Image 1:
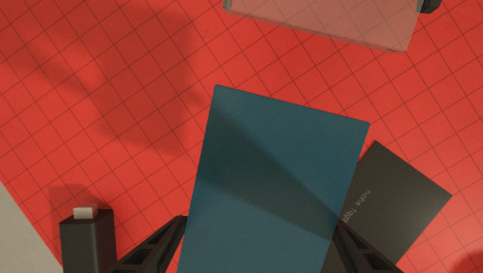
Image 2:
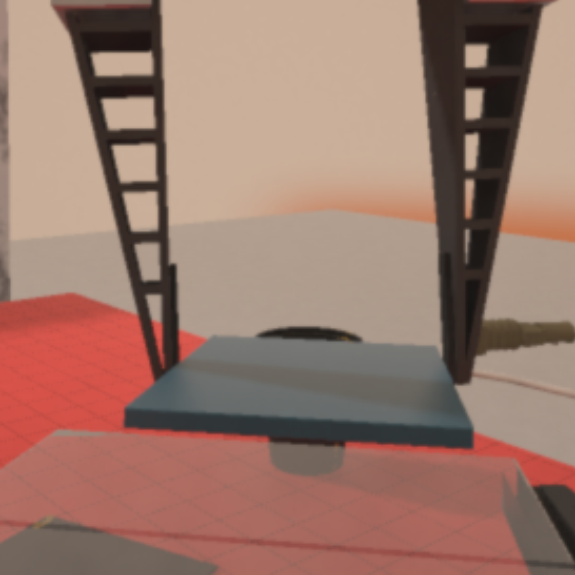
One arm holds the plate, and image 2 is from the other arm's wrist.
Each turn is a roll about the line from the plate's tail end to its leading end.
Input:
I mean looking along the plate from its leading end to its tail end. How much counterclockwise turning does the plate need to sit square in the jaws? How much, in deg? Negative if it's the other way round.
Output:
4
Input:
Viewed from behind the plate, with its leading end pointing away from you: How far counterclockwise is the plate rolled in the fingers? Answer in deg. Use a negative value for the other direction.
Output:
4
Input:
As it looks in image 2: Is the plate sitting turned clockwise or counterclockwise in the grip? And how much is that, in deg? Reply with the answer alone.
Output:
Clockwise, 4 degrees
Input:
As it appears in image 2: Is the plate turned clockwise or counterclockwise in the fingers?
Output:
Clockwise
